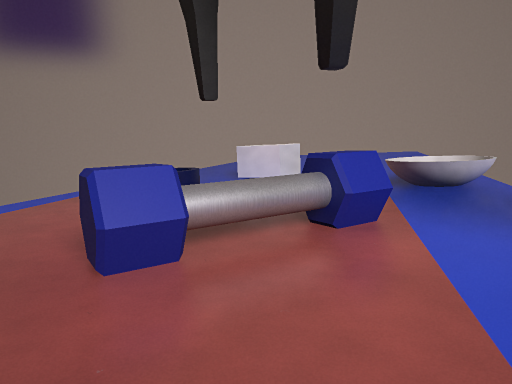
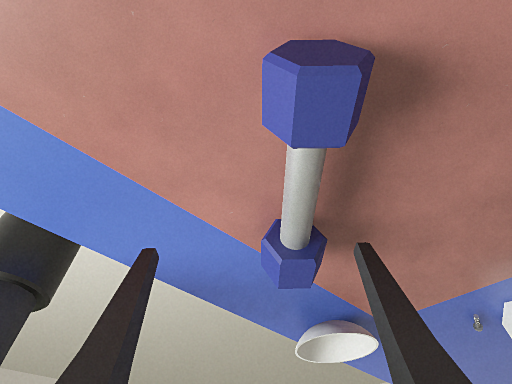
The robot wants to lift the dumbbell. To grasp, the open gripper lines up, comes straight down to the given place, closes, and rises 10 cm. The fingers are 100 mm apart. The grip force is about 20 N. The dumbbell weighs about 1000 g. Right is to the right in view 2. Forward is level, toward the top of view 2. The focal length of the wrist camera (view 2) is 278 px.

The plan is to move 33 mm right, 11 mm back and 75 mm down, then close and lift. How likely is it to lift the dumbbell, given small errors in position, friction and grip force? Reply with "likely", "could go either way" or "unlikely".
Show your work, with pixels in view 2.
Open fingertips: (231, 175) and (367, 172)
Their height above the table: 7 mm
Way in: clear.
The fingers overlap it by 29 mm from their tips.
Width at the pads: 23 mm
Once gripped, the pads press on it head-on.
Weight: about 1000 g
Center of mass: (300, 192), 3 mm horizontally from the middle of where it's gripped
The pads can hold that.
Answer: likely

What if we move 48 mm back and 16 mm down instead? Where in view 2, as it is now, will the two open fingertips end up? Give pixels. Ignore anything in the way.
(180, 275) and (330, 271)

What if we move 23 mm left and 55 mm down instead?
(141, 182) and (295, 179)

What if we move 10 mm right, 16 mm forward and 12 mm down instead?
(176, 211) and (376, 206)

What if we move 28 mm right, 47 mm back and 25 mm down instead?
(223, 262) and (368, 258)

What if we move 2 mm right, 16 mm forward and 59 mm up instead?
(105, 378) and (426, 369)

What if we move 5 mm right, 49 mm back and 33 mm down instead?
(192, 254) and (333, 251)

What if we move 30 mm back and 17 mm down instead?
(175, 258) and (335, 253)
